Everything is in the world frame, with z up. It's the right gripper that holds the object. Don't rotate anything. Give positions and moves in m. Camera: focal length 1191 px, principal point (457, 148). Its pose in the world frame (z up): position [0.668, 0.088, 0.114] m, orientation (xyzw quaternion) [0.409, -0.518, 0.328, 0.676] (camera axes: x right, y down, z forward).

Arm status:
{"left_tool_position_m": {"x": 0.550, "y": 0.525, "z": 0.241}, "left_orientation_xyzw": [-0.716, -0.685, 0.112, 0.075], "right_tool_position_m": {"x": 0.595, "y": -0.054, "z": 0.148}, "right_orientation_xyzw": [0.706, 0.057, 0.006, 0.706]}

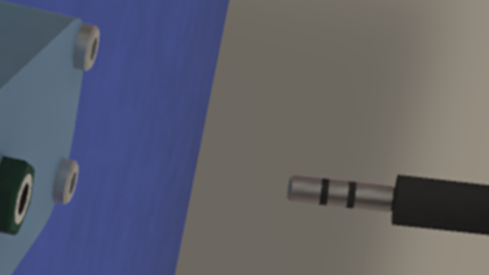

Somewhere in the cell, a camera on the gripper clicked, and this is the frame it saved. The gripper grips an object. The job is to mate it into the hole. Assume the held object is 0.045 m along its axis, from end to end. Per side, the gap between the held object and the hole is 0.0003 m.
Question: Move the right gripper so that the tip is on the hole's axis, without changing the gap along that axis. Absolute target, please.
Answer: {"x": 0.590, "y": -0.046, "z": 0.148}
